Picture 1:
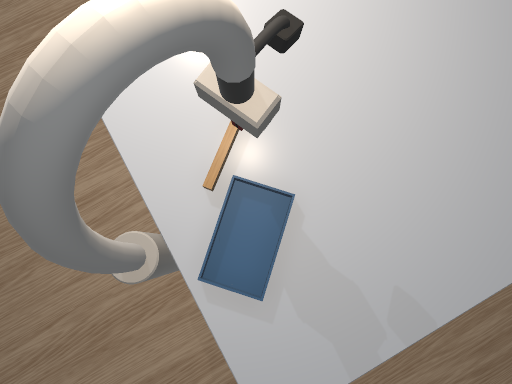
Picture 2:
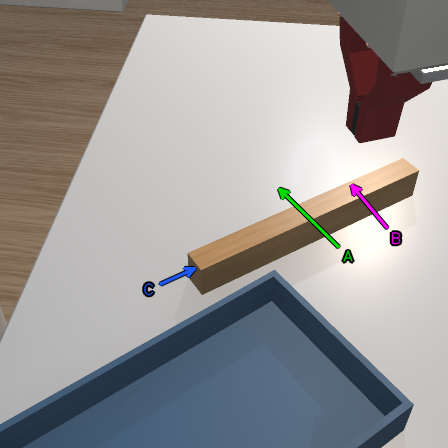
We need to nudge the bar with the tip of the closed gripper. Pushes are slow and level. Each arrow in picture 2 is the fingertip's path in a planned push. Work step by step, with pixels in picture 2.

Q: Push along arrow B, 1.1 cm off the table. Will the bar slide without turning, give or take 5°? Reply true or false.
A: Center of mass: [309, 221]
Path: [386, 227] to [352, 186]
Looking along the push, its line passes 4.8 cm right of the center of mass.
Pushing on the right turns it counterclockwise.
Answer: false
